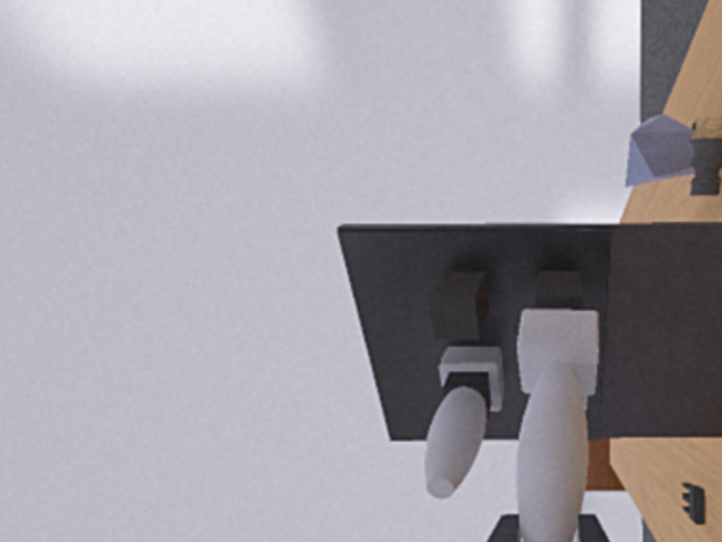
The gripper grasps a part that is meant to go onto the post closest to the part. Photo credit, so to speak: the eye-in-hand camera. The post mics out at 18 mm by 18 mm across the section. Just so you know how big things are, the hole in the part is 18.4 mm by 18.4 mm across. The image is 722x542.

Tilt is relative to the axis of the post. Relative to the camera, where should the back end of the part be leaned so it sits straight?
Toward the camera

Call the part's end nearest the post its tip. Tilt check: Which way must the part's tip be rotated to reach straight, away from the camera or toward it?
The tip must be rotated 19° away from the camera.

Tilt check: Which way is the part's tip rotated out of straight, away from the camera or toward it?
The tip is rotated 19° toward the camera.

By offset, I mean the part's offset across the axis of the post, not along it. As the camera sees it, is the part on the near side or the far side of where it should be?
the far side

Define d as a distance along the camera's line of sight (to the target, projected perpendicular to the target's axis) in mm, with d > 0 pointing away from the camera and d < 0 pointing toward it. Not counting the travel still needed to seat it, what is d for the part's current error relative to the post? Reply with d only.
1.7

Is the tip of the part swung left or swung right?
It's swung right.

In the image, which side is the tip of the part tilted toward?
Right
